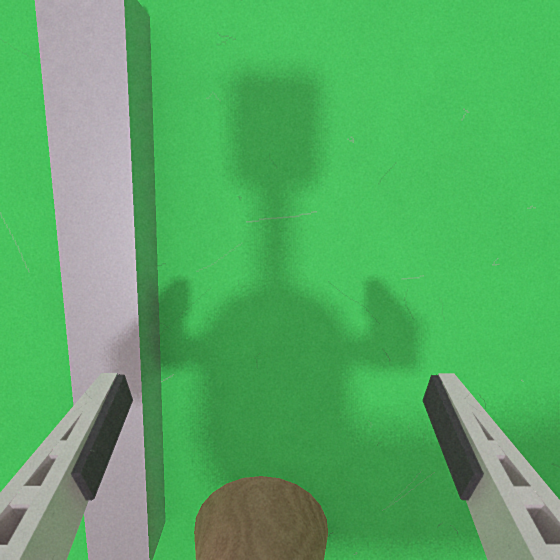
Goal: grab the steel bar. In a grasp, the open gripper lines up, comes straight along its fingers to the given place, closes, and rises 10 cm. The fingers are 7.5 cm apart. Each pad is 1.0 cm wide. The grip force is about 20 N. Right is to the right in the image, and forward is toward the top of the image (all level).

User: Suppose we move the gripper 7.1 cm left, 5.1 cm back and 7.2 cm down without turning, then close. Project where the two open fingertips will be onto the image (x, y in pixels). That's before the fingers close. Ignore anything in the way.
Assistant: [50, 404] and [208, 404]

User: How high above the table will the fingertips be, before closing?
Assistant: 0.7 cm

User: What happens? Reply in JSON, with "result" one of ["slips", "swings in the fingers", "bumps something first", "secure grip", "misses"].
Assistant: {"result": "swings in the fingers"}

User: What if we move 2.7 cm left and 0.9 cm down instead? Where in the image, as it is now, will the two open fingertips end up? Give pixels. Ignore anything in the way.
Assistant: [46, 369] and [316, 369]
